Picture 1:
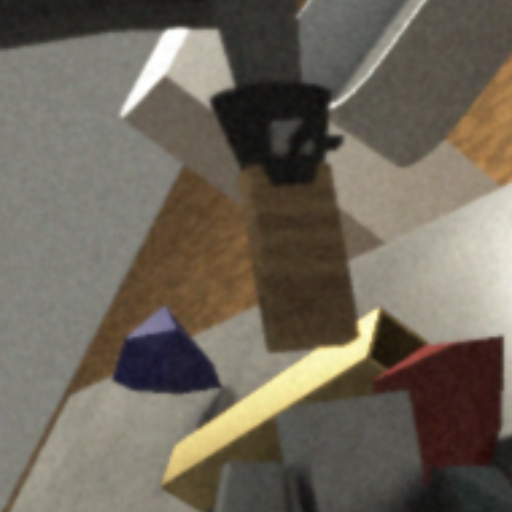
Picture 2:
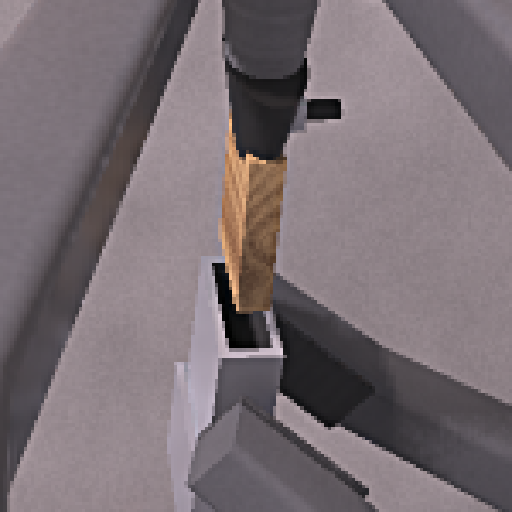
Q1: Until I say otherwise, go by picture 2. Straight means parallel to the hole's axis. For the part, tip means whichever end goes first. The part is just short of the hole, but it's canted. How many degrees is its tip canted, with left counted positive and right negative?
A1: -2°

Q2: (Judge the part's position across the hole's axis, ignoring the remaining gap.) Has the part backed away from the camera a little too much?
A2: No

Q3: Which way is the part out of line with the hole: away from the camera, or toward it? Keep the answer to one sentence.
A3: It is out of line toward the camera.

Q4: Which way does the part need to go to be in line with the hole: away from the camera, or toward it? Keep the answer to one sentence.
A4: It needs to go away from the camera.
